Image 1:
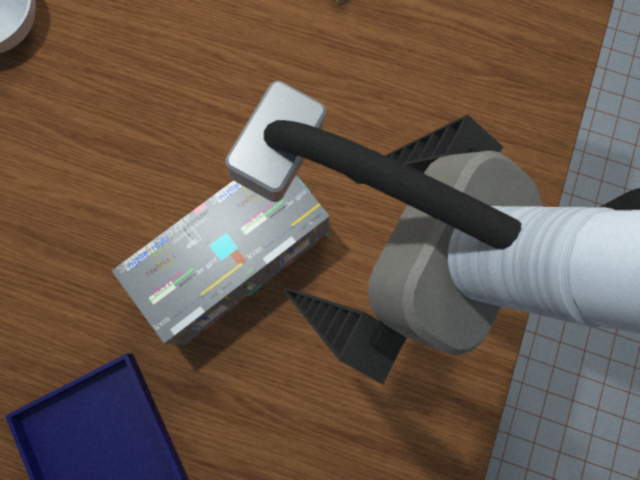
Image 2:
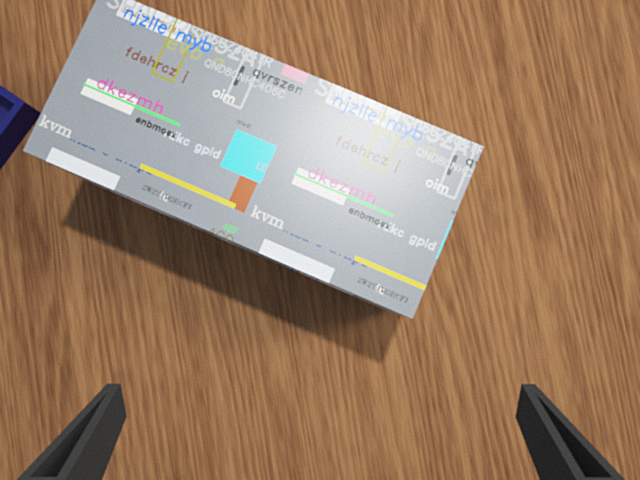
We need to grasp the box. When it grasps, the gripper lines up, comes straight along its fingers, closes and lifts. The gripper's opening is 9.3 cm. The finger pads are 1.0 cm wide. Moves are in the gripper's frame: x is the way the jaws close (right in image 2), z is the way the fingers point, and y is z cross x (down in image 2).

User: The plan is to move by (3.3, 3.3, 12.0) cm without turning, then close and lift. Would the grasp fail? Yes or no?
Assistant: Yes

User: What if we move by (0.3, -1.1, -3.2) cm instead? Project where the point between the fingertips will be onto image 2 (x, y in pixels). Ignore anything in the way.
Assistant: (337, 474)

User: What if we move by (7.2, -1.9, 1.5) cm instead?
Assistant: (612, 298)

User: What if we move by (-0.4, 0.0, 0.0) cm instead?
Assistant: (305, 401)

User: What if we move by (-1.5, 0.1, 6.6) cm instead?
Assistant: (277, 271)

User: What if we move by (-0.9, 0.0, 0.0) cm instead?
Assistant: (282, 400)

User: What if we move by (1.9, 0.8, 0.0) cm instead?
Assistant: (400, 427)

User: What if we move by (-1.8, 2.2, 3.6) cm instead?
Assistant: (262, 379)
